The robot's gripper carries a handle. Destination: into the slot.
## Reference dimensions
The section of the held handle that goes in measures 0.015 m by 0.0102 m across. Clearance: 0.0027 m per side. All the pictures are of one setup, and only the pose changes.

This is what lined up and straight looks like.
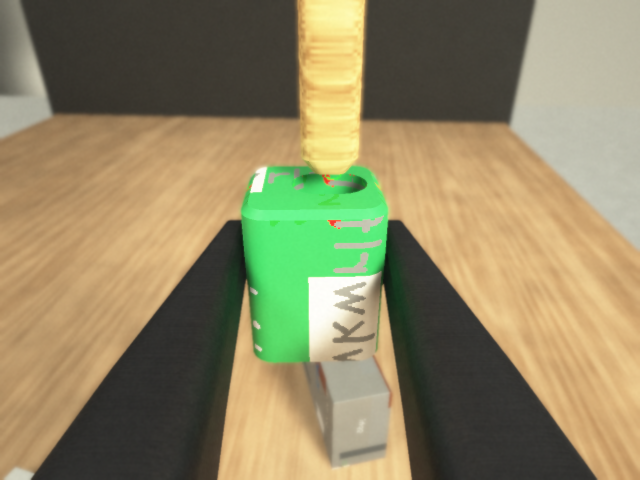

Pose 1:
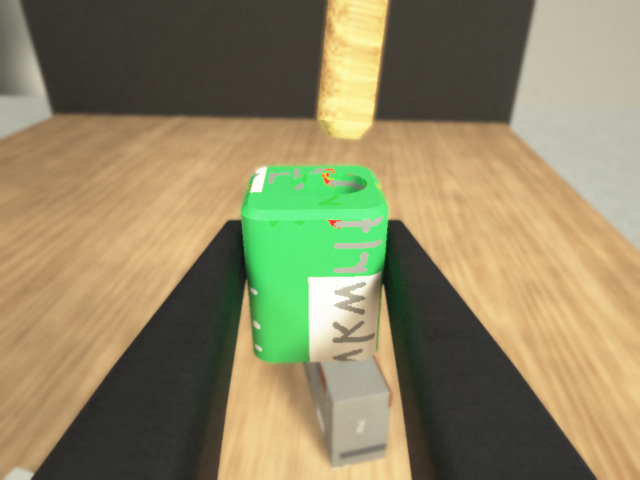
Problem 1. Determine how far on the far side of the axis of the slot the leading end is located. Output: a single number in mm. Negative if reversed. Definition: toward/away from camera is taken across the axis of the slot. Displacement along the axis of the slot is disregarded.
4.6
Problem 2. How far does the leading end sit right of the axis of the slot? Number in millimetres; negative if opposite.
3.3
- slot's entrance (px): [329, 183]

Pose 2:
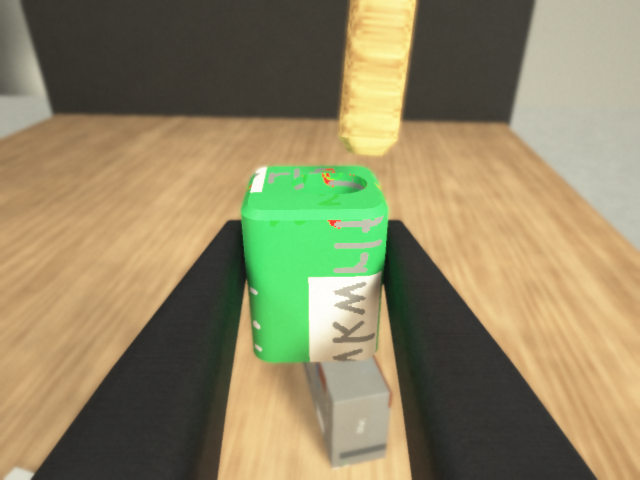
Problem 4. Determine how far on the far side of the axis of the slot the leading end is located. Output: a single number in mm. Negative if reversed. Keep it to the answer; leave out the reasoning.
-1.3
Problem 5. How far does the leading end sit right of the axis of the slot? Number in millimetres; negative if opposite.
9.2
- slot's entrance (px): [329, 183]

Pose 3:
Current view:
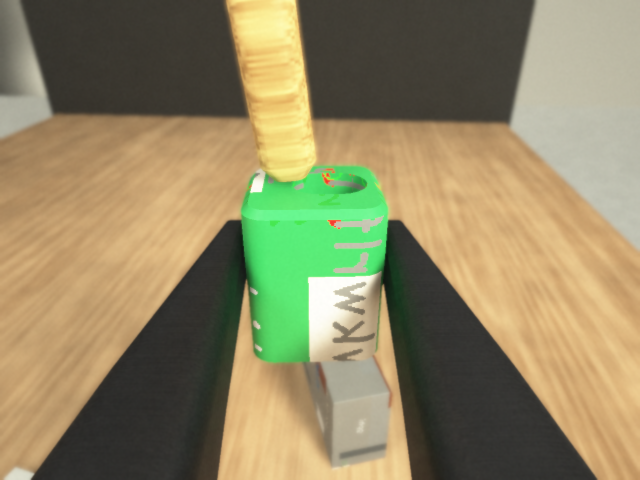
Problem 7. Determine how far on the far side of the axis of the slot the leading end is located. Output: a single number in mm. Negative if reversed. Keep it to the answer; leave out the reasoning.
0.4
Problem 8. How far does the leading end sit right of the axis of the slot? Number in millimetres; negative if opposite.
-10.3
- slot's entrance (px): [329, 183]
